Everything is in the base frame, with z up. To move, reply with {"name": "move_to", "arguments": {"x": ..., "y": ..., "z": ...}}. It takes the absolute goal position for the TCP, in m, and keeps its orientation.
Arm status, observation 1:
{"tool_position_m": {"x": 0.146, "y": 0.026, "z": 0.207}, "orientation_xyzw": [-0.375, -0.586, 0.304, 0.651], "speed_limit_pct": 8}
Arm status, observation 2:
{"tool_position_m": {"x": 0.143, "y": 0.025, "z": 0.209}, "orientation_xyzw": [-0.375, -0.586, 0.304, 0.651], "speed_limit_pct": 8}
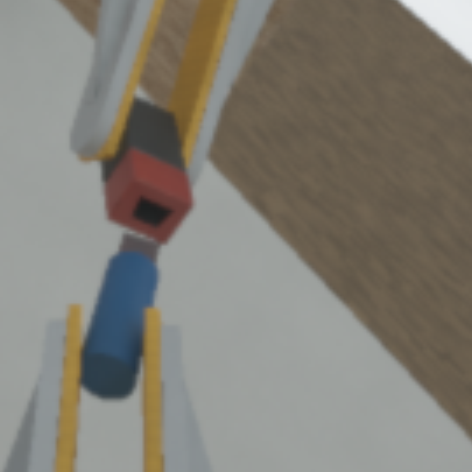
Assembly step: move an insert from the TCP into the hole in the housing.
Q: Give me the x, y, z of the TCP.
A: {"x": 0.143, "y": 0.025, "z": 0.209}
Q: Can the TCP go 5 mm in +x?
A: {"name": "move_to", "arguments": {"x": 0.148, "y": 0.025, "z": 0.209}}
